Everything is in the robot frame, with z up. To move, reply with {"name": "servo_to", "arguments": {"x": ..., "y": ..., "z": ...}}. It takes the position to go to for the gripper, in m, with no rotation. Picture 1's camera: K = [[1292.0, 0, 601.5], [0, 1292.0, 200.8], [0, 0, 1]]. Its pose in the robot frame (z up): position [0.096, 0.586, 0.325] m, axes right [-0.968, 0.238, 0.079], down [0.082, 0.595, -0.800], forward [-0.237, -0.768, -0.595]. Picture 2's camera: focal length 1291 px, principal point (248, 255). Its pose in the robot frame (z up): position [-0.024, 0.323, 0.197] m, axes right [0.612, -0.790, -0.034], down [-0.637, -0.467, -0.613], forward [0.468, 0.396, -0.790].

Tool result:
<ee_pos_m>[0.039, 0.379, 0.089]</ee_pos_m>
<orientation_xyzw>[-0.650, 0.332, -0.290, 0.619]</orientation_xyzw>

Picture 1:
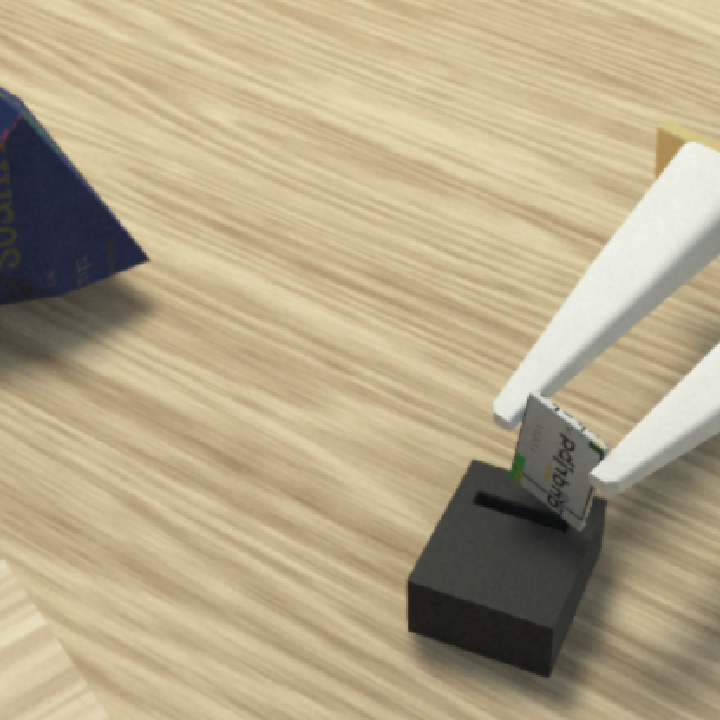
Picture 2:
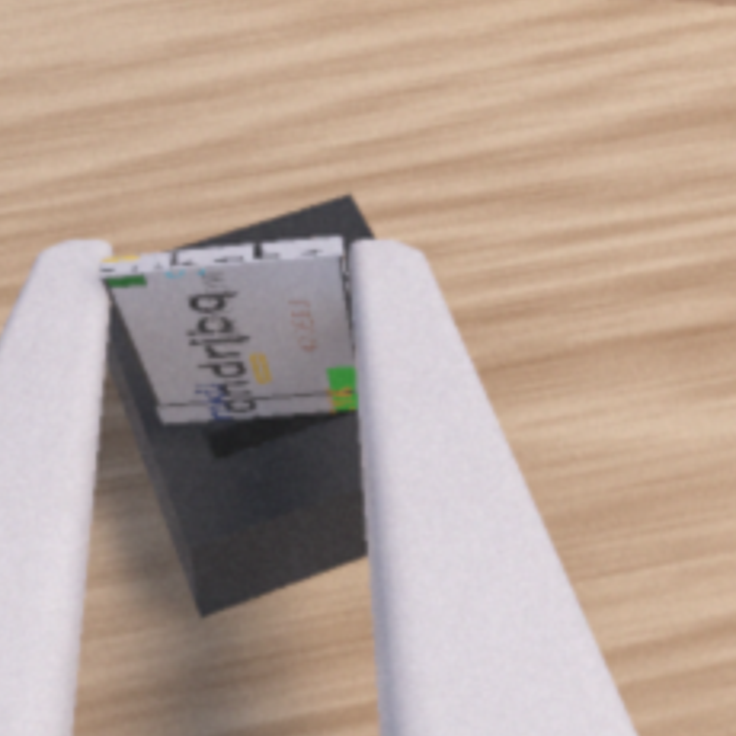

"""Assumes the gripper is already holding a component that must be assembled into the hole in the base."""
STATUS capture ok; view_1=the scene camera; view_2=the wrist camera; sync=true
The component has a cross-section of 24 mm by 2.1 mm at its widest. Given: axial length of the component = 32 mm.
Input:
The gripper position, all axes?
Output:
[0.039, 0.379, 0.089]
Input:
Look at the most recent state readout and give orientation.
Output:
[-0.650, 0.332, -0.290, 0.619]
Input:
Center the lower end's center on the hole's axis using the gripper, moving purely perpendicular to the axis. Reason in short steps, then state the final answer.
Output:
Now at [0.039, 0.379, 0.089]
Move by [0.006, -0.002, 0.000]
x: 0.039 + 0.006 = 0.045
y: 0.379 - 0.002 = 0.377
z: 0.089 + 0.000 = 0.089
Final answer: {"name": "servo_to", "arguments": {"x": 0.045, "y": 0.377, "z": 0.089}}
